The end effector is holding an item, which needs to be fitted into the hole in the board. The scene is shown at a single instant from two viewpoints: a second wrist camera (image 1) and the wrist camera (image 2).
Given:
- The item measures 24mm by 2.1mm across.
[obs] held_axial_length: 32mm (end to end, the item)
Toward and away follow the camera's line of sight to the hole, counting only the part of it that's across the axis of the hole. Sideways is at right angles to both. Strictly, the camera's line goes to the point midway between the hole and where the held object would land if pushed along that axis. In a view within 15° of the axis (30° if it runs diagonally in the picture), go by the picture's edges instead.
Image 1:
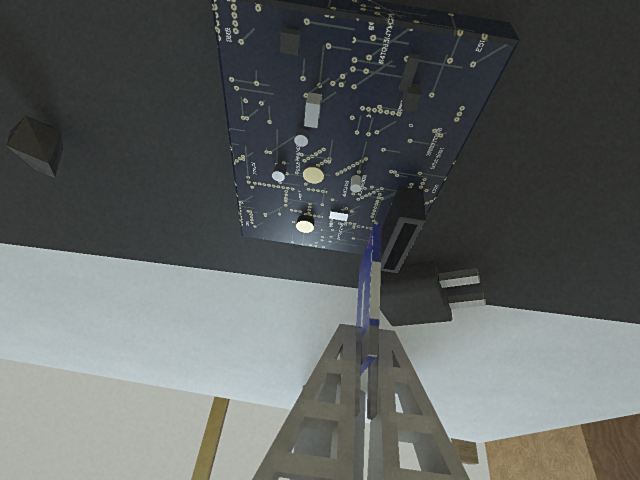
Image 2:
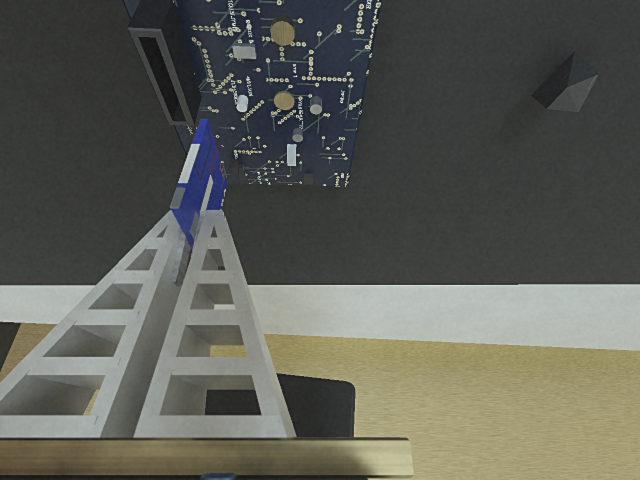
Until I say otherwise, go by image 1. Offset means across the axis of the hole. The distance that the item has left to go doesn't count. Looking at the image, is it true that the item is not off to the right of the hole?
Yes
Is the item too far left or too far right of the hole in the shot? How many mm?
Left, 9 mm
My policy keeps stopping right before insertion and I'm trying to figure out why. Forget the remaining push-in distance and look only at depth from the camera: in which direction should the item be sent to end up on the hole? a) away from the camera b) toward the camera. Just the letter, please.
a
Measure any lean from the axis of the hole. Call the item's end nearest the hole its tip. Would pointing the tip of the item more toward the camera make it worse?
Yes
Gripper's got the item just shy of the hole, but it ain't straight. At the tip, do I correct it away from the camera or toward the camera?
Away
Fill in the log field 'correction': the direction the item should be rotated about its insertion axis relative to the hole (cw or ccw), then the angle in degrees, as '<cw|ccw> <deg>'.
cw 3
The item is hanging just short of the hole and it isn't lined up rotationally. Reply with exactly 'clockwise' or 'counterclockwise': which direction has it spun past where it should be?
counterclockwise
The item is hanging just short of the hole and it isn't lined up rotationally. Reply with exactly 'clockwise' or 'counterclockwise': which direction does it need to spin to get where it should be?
clockwise
